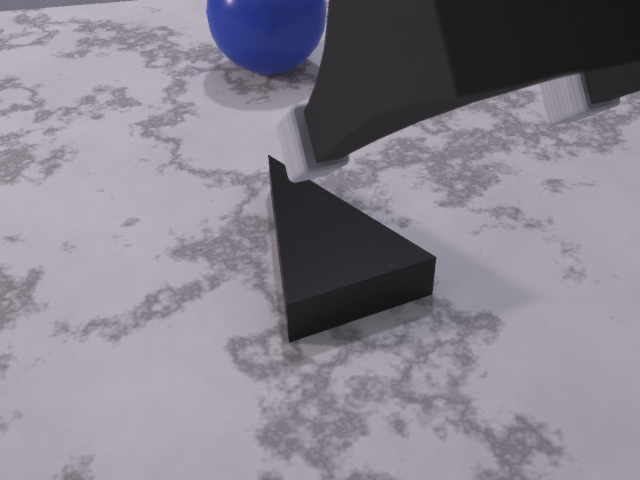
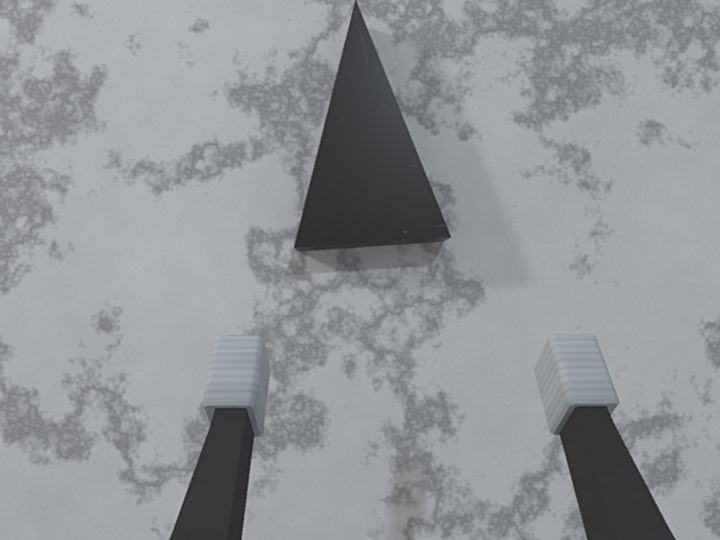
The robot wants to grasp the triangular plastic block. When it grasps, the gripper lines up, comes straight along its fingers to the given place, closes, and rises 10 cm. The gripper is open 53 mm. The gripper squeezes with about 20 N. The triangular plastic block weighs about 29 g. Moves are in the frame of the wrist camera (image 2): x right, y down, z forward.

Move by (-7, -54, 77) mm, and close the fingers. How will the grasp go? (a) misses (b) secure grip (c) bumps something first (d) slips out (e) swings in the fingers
b
